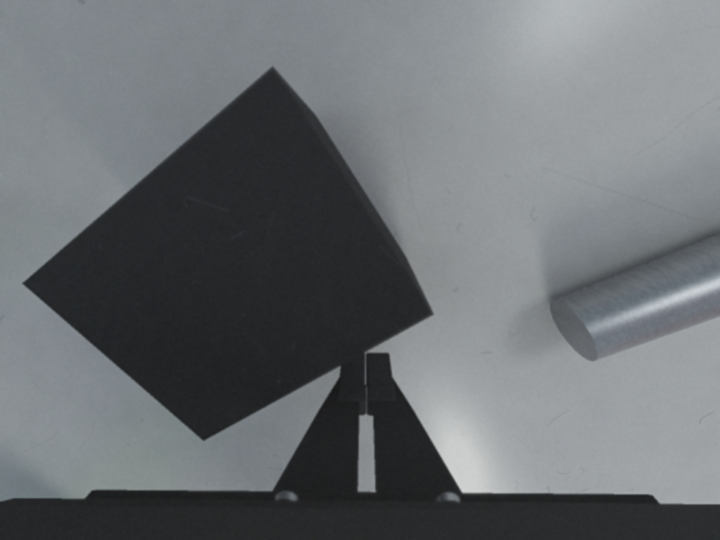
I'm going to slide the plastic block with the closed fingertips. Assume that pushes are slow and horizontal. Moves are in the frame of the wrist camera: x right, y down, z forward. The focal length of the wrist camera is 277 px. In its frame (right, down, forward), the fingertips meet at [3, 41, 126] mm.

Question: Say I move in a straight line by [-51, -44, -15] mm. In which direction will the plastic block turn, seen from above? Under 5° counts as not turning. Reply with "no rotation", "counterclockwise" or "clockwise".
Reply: clockwise

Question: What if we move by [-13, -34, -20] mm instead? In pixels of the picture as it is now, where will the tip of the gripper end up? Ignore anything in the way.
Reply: [332, 287]
